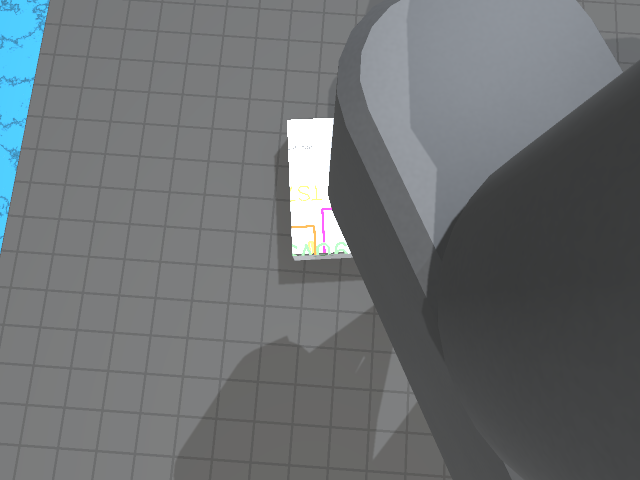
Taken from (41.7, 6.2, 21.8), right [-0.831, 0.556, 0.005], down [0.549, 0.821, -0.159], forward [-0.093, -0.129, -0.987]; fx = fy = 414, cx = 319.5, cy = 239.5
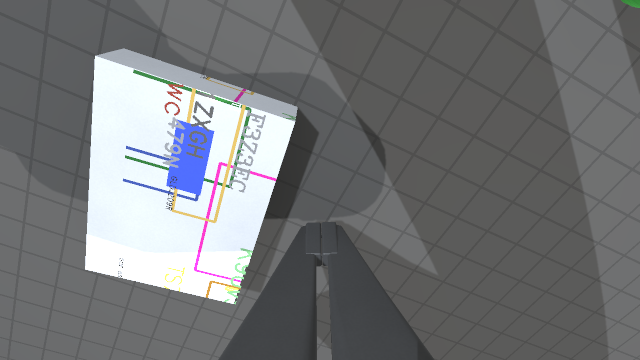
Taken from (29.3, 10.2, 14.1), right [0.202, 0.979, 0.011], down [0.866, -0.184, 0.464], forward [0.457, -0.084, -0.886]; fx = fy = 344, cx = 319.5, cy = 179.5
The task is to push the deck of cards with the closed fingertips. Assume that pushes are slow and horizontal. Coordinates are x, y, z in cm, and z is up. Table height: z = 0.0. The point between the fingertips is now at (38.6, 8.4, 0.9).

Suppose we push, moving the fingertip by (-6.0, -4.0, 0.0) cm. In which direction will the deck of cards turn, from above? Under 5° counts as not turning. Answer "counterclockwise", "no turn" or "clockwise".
counterclockwise

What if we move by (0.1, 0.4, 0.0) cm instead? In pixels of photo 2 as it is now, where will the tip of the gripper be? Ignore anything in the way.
(329, 228)

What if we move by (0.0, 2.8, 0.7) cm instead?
(384, 226)

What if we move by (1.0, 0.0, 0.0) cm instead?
(325, 244)

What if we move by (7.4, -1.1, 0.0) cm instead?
(327, 334)
